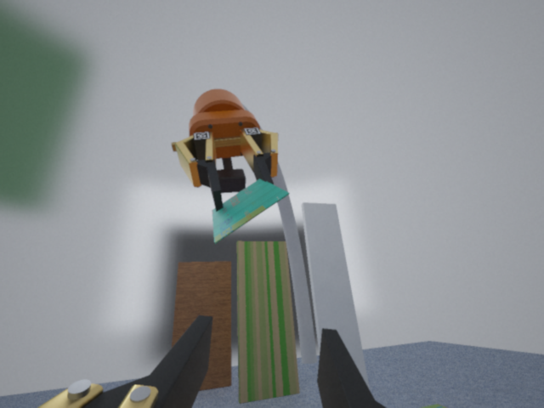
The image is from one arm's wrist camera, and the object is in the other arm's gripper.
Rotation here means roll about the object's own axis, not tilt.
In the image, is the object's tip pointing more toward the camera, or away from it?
toward
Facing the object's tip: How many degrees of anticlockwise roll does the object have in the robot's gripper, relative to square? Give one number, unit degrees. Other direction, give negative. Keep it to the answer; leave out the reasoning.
25
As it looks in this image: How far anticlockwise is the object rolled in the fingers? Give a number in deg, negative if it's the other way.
25
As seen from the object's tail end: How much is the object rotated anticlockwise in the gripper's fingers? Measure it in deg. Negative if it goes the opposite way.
-25
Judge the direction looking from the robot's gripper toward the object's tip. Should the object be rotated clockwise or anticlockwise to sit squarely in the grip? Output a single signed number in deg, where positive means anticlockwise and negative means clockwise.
25
